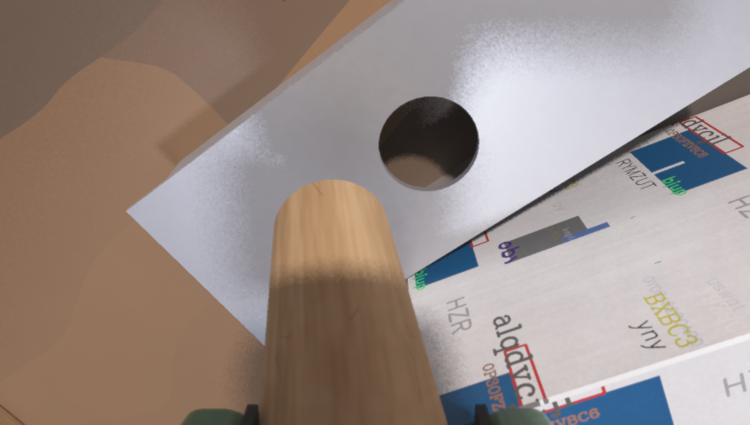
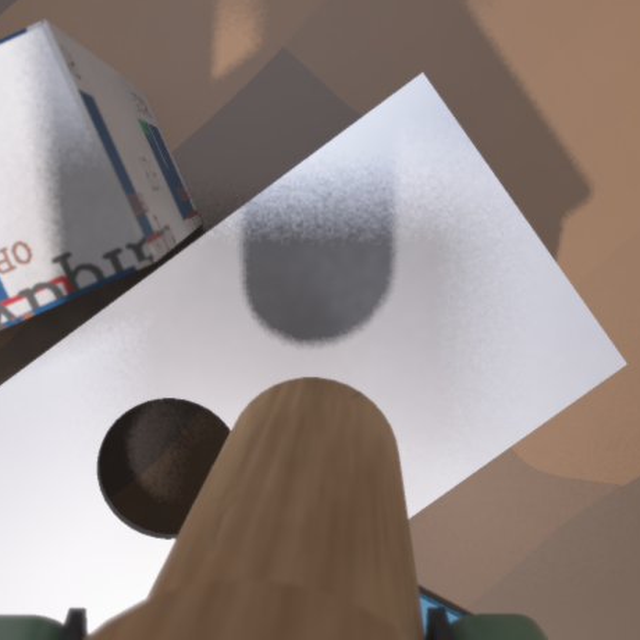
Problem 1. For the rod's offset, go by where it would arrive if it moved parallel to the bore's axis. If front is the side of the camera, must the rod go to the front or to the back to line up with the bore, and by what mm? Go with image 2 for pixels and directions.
To the back, 10.1 mm.
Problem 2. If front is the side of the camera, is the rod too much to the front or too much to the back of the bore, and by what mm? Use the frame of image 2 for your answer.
Too much to the front, 10.1 mm.
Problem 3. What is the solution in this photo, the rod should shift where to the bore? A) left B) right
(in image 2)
A
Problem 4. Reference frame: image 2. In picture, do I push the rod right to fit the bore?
No
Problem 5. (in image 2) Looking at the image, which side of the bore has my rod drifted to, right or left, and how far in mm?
Right, 19.6 mm
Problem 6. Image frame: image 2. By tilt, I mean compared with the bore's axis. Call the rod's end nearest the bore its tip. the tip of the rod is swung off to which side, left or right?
right
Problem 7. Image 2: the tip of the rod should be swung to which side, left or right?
left
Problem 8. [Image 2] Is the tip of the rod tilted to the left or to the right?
The tip is tilted to the right.
